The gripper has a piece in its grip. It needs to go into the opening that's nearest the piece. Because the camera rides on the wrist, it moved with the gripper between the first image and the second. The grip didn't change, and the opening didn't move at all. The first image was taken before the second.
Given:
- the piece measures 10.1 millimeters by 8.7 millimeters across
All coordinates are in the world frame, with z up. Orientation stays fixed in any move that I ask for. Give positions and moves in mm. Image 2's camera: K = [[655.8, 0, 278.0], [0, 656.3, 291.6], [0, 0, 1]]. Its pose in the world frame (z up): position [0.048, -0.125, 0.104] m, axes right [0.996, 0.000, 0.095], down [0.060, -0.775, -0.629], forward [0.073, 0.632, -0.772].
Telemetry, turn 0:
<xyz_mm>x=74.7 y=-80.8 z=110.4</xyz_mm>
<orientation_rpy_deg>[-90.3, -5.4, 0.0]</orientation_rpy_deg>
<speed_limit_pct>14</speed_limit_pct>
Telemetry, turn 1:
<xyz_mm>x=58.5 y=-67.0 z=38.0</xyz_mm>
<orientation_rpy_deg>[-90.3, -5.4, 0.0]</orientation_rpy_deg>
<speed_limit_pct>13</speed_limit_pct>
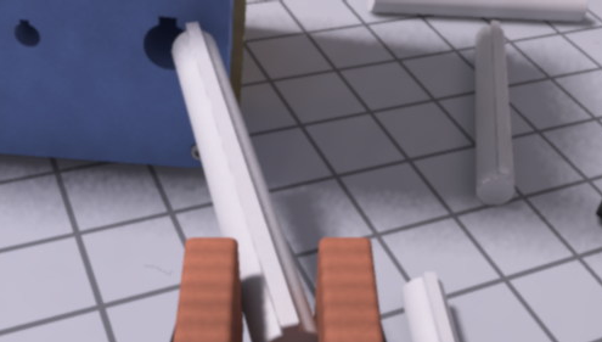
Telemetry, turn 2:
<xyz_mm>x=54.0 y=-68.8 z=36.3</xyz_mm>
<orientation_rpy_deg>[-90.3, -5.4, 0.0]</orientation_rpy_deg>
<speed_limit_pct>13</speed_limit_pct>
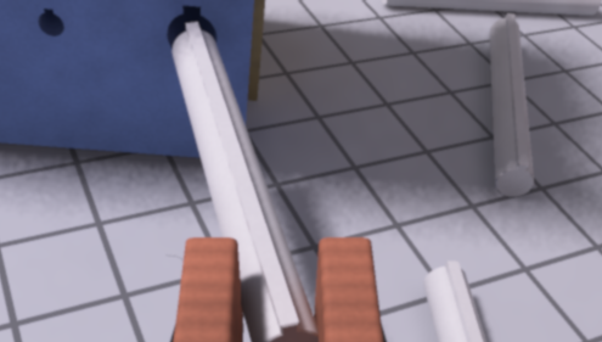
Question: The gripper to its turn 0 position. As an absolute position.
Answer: x=74.7 y=-80.8 z=110.4
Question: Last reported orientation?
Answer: [-90.3, -5.4, 0.0]
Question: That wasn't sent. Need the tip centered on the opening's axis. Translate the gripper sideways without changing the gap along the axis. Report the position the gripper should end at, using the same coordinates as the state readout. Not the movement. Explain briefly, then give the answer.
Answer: Now at x=54.0 y=-68.8 z=36.3
Move by x=-0.9 y=0.0 z=0.1
x: 54.0 - 0.9 = 53.1
y: -68.8 + 0.0 = -68.8
z: 36.3 + 0.1 = 36.4
=> x=53.1 y=-68.8 z=36.4
